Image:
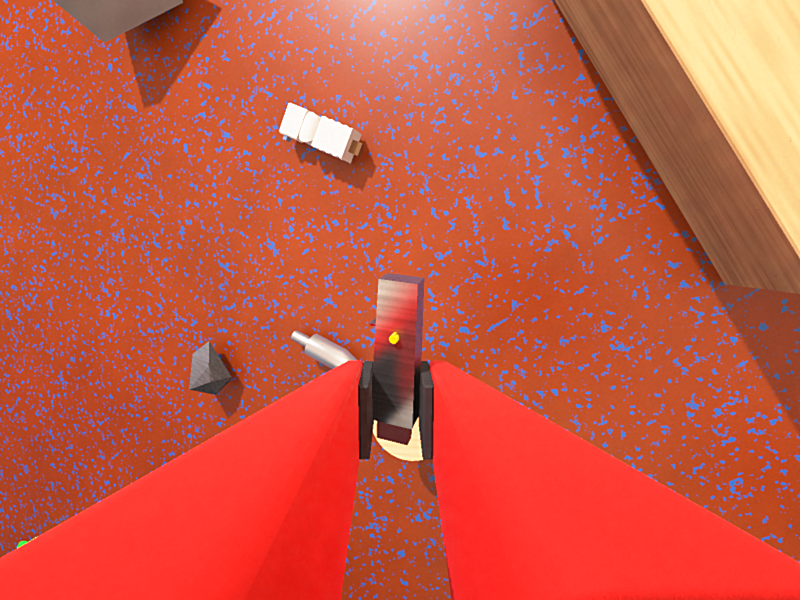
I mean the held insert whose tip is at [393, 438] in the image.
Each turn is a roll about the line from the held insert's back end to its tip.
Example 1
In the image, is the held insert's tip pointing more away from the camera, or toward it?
away
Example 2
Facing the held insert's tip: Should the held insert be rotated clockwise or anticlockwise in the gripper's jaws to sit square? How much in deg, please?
clockwise, 18.5 deg
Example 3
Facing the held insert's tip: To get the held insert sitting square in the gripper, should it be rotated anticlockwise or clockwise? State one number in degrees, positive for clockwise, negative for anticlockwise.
18.5
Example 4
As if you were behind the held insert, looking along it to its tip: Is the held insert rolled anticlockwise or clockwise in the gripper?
clockwise
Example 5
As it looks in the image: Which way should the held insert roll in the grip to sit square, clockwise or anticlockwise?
anticlockwise
